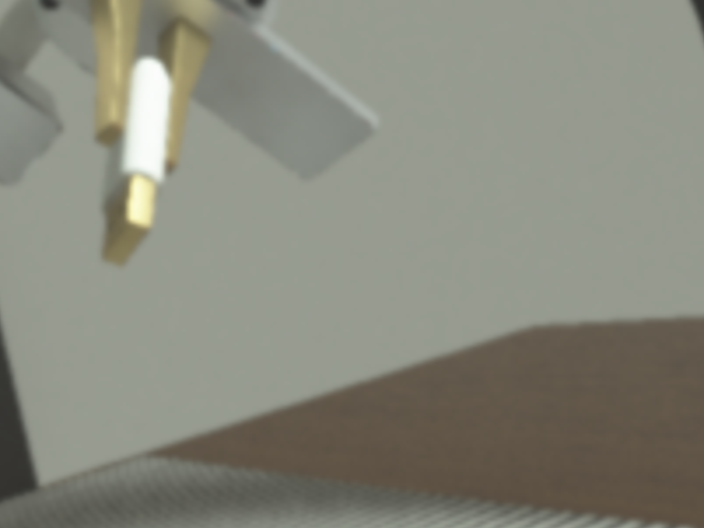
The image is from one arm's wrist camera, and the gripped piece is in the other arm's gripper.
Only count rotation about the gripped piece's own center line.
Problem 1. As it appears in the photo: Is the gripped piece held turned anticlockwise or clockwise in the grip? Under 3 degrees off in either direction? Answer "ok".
Anticlockwise
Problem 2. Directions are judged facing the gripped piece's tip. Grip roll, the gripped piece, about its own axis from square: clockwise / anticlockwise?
Anticlockwise
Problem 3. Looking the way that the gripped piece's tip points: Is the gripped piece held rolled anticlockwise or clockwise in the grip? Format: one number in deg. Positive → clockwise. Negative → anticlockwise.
+13
